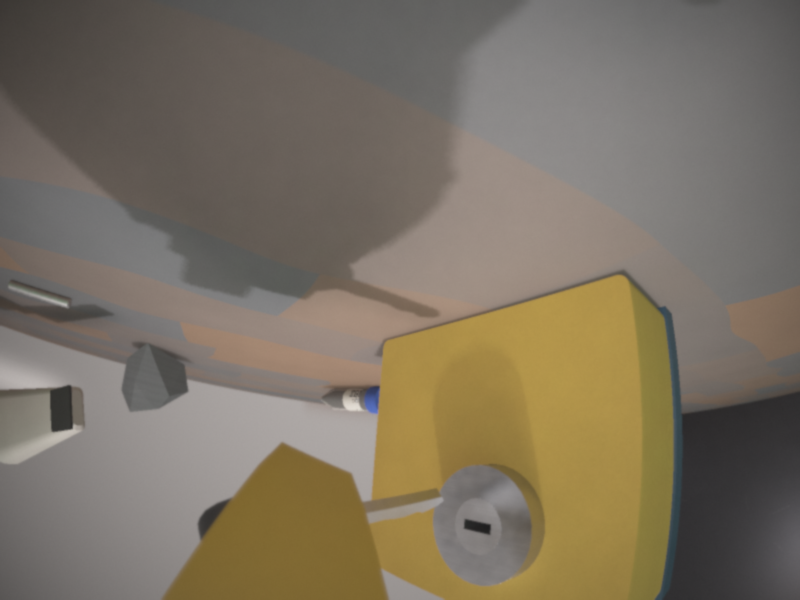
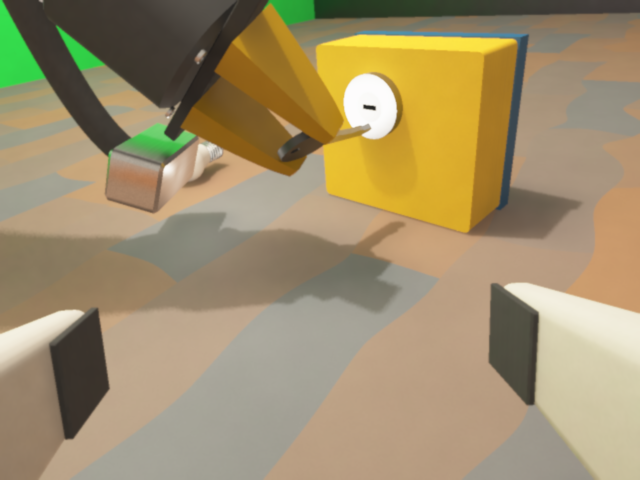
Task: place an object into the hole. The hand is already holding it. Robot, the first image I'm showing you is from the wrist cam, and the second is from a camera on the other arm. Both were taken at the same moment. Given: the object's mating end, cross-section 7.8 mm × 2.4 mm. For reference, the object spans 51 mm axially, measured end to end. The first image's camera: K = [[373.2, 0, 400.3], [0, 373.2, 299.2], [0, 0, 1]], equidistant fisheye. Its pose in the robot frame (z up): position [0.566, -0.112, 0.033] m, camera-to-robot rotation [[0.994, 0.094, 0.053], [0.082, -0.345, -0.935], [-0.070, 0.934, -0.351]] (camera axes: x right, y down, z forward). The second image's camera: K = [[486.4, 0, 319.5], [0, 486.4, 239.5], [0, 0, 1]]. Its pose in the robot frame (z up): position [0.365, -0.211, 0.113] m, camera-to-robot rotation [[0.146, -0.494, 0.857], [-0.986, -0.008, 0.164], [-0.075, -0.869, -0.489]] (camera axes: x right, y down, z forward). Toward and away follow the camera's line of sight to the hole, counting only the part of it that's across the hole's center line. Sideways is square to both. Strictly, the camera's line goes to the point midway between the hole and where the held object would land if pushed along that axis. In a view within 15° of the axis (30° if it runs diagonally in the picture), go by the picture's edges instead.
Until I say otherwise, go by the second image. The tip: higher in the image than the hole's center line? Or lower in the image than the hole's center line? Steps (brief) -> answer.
Tip at x=369, y=127, hole at x=369, y=107
Gap along the axis ≈ 7.6 mm
Pushed straight in, it lands at x=379, y=123
Its miss has a component of 18.5 px toward the bottom of the picture
Scale that way ≈ 2.2 px/mm
Offset = 18.5 / 2.2 = 8.4 mm
Answer: Lower
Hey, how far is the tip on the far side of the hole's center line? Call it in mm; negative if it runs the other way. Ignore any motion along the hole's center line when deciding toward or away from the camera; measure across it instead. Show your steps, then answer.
The second image: tip at x=369, y=127, hole at x=369, y=107
The first image: tip at x=438, y=498, hole at x=477, y=526
Let g be the gap along the axis, d the offset away from the second image's camera, and s the offset downward in the second image
s ≈ 8.4 mm
In the second image it looks 2.9 mm out along the axis: 0.63 g + 0.78 d - 0.02 s = 2.9
In the first image it looks 7.1 mm out along the axis: 0.67 g - 0.74 d + 0.05 s = 7.1
Solving: g = 7.6 mm, d = -2.2 mm
Answer: -2.2
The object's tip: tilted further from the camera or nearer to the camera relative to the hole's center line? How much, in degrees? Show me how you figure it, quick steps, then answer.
If it were straight, the object would be seen about 40° from end-on
It's seen about 41° from end-on
Its tail end leans 41 - 40 = 1° further from the camera, so its tip points nearer to the camera
Answer: 1 degree nearer
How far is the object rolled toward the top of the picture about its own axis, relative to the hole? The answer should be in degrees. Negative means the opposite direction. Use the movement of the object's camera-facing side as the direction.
39
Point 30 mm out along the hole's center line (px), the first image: x=364, y=545
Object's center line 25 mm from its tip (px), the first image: x=343, y=518
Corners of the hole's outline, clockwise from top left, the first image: x=464, y=518, x=491, y=524, x=490, y=535, x=463, y=528
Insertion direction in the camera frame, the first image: [0.79, 0.27, 0.55]
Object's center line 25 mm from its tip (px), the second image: x=331, y=137
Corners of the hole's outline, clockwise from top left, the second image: x=362, y=103, x=376, y=105, x=376, y=111, x=362, y=109
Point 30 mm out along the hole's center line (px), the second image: x=327, y=124
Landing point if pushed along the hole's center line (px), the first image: x=461, y=496
